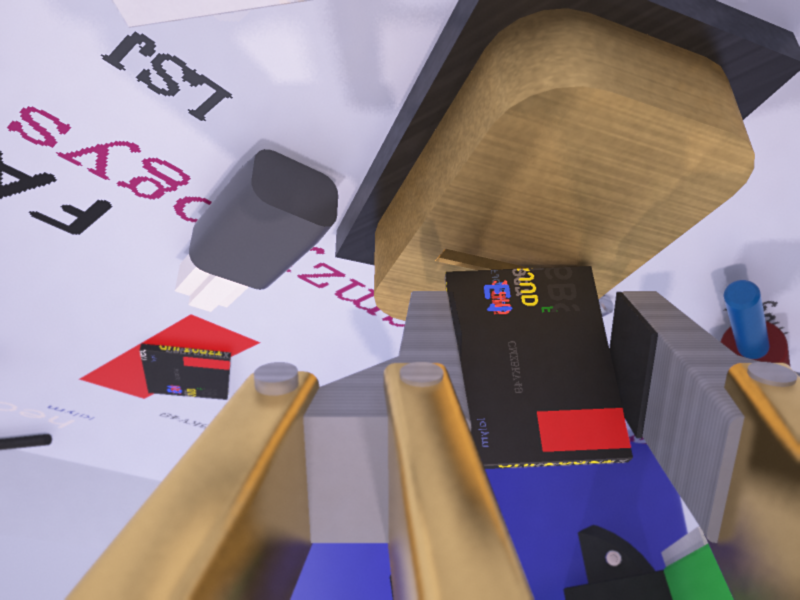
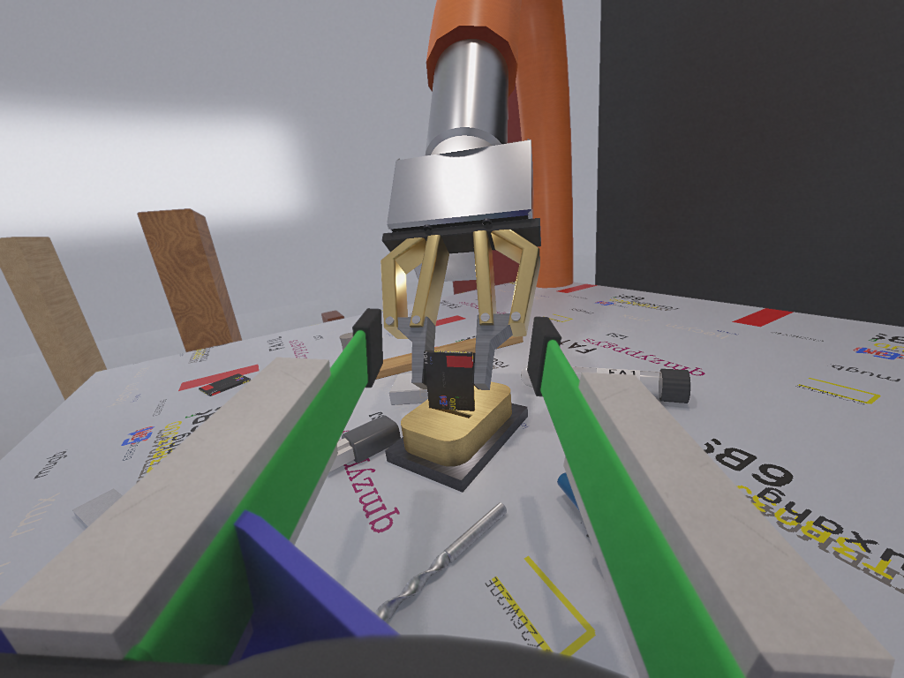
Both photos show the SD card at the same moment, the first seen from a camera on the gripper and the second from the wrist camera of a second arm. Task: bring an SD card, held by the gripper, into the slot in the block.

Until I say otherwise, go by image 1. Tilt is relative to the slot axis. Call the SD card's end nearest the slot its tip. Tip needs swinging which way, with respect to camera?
Away from the camera.
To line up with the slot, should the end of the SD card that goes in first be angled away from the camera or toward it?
away
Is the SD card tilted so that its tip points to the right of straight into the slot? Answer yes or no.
no
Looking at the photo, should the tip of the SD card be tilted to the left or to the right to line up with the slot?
To the right.
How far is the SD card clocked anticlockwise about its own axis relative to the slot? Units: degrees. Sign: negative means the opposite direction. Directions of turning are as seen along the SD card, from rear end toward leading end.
+21.5
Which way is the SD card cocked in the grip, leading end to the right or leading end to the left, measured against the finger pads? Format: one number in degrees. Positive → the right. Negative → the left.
-2.7
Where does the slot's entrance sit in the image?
(510, 270)
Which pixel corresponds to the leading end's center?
(517, 271)
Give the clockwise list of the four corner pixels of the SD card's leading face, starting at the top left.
(445, 270), (591, 265), (588, 271), (444, 277)
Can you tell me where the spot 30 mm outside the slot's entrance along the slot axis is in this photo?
(528, 446)
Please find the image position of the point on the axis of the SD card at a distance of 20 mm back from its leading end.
(534, 385)
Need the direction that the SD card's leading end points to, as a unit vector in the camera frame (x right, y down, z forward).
[-0.05, -0.87, 0.49]
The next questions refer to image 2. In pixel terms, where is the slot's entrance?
(449, 411)
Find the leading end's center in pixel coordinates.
(451, 408)
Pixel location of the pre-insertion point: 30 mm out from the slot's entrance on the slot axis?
(443, 357)
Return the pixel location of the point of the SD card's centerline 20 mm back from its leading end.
(449, 374)
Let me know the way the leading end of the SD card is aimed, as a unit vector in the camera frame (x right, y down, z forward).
[0.06, 0.94, 0.35]
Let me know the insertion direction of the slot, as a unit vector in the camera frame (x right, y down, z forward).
[0.10, 0.94, 0.32]
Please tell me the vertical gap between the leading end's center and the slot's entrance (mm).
0.7
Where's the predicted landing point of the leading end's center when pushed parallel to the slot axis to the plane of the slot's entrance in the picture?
(452, 410)
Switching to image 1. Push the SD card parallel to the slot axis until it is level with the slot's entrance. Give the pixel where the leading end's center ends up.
(516, 267)
